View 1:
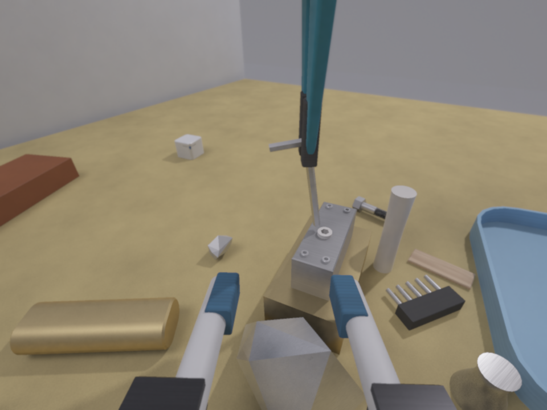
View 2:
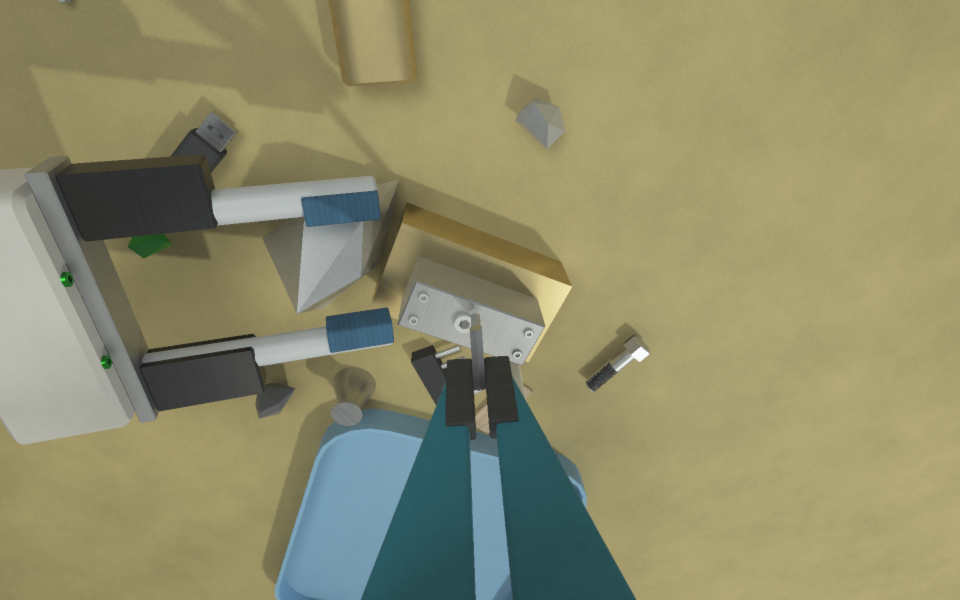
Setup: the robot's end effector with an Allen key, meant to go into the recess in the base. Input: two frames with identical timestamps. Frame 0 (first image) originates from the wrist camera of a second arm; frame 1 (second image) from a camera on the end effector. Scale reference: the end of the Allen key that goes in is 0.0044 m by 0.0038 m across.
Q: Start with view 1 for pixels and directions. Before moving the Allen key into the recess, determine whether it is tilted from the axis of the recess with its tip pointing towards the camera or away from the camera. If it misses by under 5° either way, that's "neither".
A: neither

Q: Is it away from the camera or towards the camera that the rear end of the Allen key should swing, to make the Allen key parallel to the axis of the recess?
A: away

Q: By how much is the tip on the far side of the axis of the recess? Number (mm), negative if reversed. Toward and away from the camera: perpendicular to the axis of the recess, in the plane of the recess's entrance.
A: 3.8

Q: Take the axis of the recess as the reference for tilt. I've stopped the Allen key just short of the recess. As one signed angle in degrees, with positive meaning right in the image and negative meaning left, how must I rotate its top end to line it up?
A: 8.7°

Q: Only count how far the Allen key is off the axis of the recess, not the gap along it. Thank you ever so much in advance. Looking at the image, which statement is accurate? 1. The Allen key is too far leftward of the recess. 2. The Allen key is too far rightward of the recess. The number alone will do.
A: 1

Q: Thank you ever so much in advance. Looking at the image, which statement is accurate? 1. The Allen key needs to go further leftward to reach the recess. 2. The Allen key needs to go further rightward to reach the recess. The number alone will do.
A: 2

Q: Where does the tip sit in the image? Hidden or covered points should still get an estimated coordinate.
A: (316, 224)

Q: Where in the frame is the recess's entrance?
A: (324, 231)

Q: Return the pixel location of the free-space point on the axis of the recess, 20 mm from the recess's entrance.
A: (328, 203)

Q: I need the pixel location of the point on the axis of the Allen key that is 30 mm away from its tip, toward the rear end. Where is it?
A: (311, 182)

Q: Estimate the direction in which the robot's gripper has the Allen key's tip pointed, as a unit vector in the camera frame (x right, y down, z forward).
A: [0.18, 0.80, 0.57]

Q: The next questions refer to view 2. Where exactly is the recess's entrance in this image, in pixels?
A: (464, 324)

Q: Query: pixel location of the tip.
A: (475, 317)

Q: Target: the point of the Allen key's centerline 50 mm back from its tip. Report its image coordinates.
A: (479, 376)

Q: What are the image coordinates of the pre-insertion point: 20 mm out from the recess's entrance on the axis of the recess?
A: (465, 352)

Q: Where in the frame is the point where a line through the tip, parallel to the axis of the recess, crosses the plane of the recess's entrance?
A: (475, 315)

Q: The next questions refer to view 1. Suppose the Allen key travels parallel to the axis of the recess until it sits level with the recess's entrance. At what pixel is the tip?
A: (316, 226)

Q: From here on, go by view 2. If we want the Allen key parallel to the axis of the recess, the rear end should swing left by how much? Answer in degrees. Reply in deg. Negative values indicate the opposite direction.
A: -0.5

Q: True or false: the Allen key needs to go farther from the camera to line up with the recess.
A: True
